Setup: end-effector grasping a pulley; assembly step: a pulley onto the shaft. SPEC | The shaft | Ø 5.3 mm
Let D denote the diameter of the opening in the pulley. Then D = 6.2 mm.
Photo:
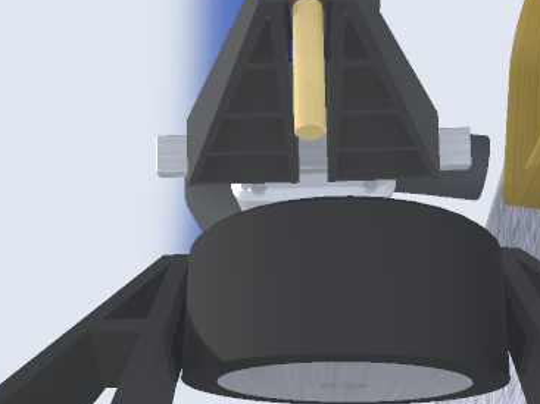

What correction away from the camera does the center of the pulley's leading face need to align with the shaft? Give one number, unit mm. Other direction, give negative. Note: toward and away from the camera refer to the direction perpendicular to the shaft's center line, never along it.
11.0

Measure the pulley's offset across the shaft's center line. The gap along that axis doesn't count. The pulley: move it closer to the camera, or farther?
Farther

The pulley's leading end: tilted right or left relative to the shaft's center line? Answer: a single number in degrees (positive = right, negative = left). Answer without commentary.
2

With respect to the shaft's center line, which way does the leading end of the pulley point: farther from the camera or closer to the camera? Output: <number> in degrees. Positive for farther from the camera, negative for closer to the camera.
0
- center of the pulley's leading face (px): (343, 260)
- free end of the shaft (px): (310, 132)
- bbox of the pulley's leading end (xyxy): [190, 193, 499, 303]
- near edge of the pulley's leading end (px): (346, 192)
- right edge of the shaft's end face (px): (326, 132)
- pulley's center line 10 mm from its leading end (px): (343, 332)
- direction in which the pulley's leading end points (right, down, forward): [0.01, -0.97, 0.25]
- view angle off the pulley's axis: 70 degrees
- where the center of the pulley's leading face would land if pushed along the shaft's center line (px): (337, 90)
